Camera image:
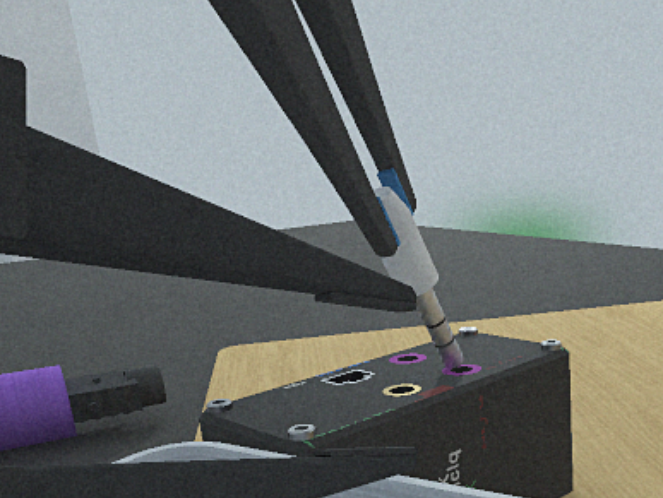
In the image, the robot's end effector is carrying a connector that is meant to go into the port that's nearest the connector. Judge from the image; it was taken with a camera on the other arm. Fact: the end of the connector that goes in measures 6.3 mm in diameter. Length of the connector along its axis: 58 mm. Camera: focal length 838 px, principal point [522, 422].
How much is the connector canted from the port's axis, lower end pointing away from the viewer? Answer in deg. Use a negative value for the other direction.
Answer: +22.2
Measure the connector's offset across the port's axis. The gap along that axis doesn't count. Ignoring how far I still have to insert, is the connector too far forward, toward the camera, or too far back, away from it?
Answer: It's too far back.
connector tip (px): [455, 363]
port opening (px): [461, 369]
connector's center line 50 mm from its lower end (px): [389, 221]
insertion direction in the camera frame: [0.05, 0.94, 0.34]
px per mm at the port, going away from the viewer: 0.9
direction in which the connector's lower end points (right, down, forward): [0.29, 0.69, 0.66]
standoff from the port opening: 1 mm
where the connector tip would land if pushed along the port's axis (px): [455, 367]
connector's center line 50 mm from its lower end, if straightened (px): [442, 191]
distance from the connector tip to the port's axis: 4 mm
